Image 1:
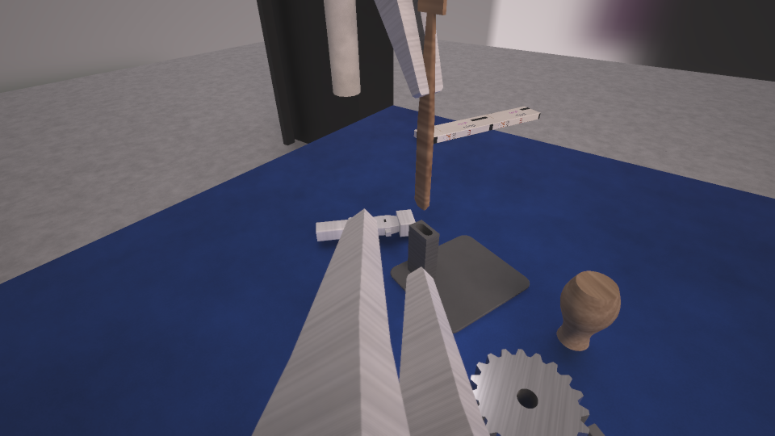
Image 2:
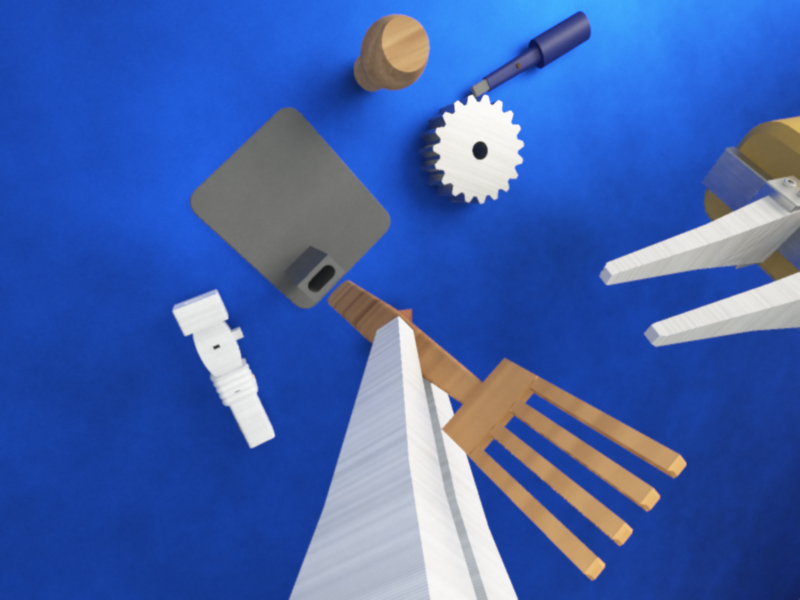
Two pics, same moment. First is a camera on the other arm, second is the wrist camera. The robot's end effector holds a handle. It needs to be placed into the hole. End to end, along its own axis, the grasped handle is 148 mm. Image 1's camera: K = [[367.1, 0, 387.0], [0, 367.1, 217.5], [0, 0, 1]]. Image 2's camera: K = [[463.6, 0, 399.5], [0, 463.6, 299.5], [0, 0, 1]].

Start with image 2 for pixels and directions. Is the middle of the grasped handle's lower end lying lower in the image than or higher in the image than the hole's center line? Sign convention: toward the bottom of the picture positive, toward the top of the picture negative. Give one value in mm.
+2.2
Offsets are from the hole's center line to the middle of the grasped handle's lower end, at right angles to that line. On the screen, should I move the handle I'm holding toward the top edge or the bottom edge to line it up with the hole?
top
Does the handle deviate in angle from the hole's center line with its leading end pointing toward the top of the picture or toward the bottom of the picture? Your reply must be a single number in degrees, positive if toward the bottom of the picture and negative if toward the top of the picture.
0
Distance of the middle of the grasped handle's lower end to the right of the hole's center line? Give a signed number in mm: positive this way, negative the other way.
+2.3
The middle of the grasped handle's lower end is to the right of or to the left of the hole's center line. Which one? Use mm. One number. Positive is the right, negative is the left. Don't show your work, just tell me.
+2.3
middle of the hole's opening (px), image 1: (424,229)
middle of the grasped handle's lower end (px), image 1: (421,207)
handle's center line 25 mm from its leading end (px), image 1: (423,172)
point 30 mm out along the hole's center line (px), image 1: (426,191)
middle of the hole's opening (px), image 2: (321,278)
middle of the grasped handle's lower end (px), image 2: (337,291)
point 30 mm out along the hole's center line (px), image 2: (338,290)
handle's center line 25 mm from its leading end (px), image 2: (354,304)
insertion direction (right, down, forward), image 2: [-0.37, -0.20, 0.91]
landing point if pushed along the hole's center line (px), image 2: (327,283)
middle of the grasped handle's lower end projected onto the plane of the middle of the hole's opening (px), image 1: (420,231)
